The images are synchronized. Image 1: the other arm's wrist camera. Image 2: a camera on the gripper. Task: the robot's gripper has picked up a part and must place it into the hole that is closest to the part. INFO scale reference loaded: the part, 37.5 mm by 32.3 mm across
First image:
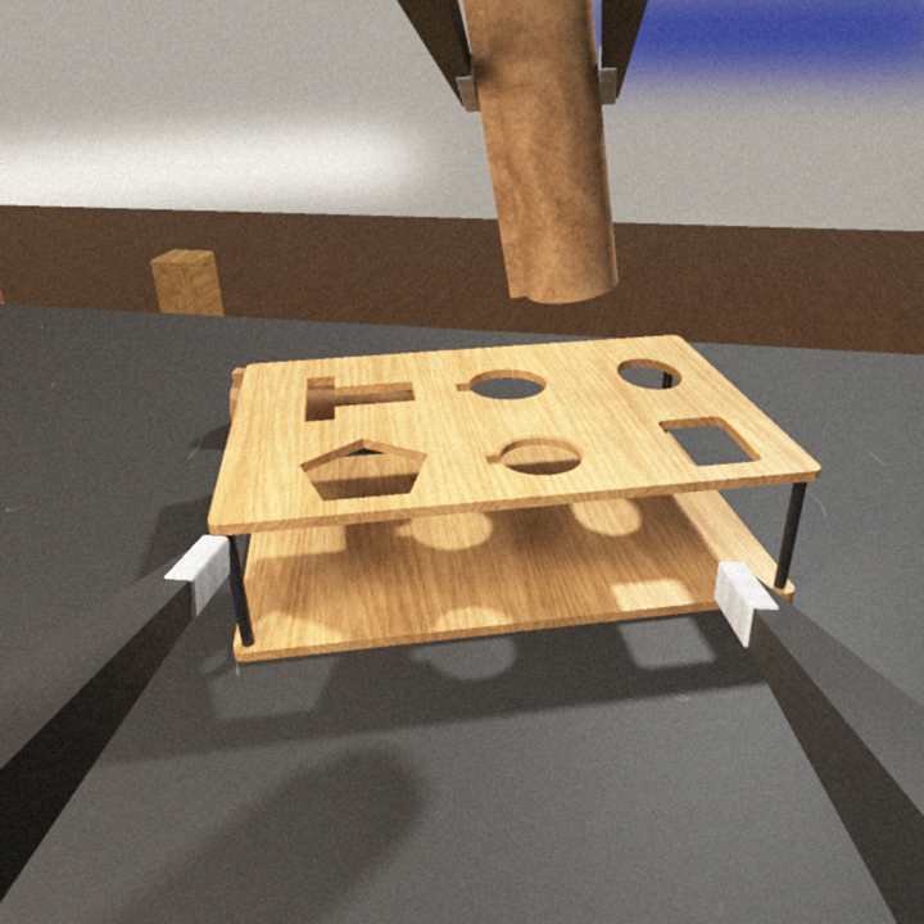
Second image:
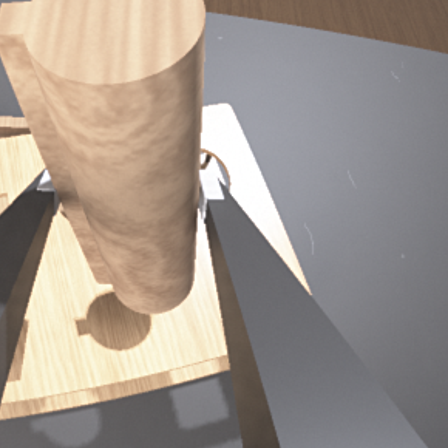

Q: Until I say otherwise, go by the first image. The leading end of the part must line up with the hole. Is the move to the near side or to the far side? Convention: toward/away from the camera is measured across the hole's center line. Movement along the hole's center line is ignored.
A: Far side
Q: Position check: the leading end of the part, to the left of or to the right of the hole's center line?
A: Right
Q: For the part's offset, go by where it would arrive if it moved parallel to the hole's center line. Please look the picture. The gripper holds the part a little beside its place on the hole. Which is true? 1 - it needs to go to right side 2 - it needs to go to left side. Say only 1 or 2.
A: 2
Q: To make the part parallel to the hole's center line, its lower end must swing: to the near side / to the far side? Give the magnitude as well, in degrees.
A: 2° to the near side
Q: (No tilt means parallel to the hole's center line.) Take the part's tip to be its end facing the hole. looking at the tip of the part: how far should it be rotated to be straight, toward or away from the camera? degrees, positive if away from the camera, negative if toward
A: -2°
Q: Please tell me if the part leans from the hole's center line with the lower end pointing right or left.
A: Right
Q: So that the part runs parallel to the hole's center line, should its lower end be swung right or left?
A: Left
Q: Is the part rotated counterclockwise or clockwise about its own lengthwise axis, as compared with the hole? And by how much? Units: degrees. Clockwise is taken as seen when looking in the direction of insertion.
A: 17° clockwise
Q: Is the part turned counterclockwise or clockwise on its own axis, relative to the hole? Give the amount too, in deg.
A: 17° clockwise
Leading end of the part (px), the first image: (571, 286)
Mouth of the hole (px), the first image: (540, 454)
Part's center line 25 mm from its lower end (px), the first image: (562, 215)
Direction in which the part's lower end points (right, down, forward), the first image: [0.18, 0.85, 0.49]
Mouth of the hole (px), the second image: (119, 318)
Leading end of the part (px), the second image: (152, 274)
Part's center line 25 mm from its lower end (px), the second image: (149, 250)
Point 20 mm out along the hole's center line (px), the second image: (121, 306)
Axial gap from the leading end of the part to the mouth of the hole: 68.2 mm
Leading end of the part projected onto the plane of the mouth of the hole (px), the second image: (137, 323)
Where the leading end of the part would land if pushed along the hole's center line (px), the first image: (564, 457)
